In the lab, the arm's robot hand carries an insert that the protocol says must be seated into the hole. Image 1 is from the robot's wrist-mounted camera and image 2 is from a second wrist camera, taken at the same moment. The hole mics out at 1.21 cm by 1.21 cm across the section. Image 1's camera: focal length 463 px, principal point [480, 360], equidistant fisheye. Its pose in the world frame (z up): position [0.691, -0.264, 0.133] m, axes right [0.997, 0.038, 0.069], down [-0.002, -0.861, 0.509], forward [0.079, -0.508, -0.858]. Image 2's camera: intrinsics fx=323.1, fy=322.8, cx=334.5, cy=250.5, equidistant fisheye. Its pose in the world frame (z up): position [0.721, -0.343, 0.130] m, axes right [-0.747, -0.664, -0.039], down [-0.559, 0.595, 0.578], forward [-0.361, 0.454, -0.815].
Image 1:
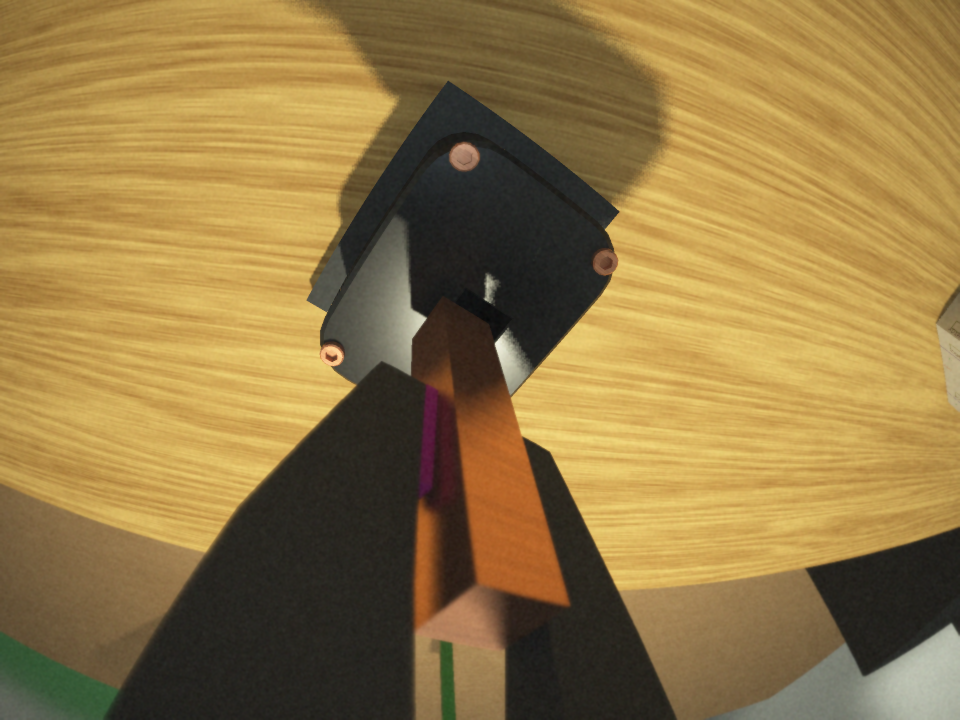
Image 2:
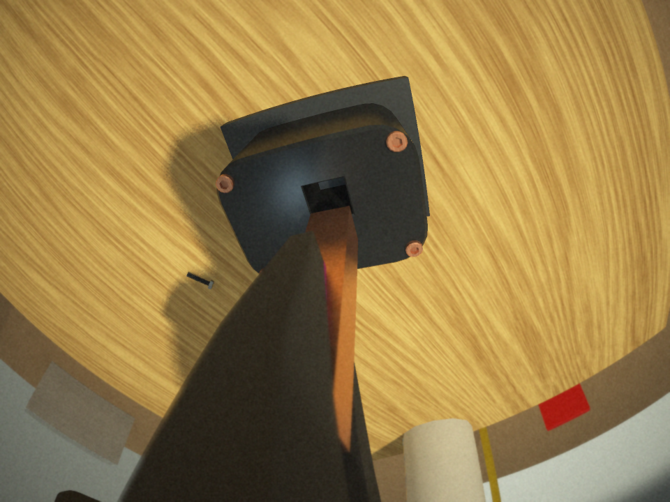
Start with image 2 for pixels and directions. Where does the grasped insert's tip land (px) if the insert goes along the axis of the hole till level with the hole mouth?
[335, 215]
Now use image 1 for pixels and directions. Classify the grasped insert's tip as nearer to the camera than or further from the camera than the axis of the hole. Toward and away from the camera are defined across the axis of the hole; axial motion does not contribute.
Nearer
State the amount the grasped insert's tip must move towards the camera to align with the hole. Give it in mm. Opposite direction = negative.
-2.6
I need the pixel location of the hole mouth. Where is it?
[472, 326]
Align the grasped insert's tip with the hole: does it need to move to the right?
Yes
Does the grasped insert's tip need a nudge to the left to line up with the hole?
No
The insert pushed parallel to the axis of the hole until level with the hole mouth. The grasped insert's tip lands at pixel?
[449, 317]
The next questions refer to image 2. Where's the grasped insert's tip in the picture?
[334, 226]
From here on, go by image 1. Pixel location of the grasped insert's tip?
[450, 331]
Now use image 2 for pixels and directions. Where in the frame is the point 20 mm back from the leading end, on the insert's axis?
[328, 269]
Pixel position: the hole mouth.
[328, 200]
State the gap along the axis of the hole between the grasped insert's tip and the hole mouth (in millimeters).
6.6 mm
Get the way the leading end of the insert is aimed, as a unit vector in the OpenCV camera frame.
[0.07, -0.55, 0.83]
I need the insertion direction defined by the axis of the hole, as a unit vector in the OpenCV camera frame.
[0.04, -0.58, 0.81]
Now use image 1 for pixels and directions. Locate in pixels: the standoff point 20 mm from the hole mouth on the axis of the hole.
[478, 377]
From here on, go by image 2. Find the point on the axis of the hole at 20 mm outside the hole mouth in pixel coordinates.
[323, 238]
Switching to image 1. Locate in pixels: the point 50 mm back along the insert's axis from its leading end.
[478, 539]
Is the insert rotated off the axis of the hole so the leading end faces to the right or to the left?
Left
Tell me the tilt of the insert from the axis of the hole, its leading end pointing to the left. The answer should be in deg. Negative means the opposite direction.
3
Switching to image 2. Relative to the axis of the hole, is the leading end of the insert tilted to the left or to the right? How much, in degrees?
Right, 2°
